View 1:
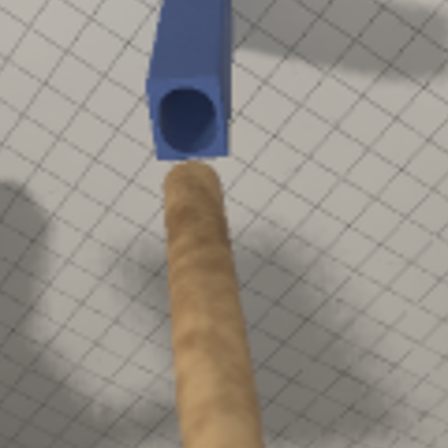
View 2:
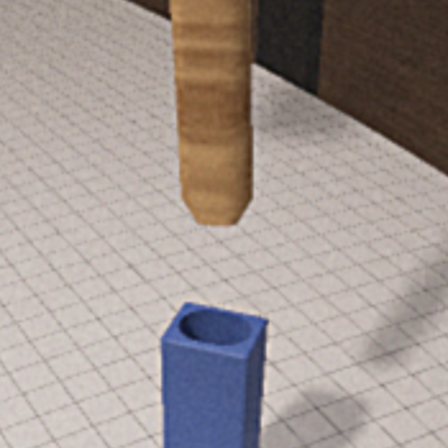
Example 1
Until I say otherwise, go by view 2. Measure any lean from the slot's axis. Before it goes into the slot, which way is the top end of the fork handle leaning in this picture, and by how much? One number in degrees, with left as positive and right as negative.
3°

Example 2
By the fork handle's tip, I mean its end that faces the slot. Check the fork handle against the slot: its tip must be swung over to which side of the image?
Left

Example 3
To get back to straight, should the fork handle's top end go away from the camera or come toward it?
Toward

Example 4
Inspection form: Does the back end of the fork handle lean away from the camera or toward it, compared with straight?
The back end leans 7° away from the camera.

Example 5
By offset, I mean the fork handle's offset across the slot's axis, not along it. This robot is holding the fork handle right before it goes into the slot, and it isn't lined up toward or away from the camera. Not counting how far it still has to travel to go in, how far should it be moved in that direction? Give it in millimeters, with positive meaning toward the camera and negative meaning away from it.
+2 mm

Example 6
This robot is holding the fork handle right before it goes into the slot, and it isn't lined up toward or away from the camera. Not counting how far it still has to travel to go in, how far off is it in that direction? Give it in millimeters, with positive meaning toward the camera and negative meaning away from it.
-2 mm
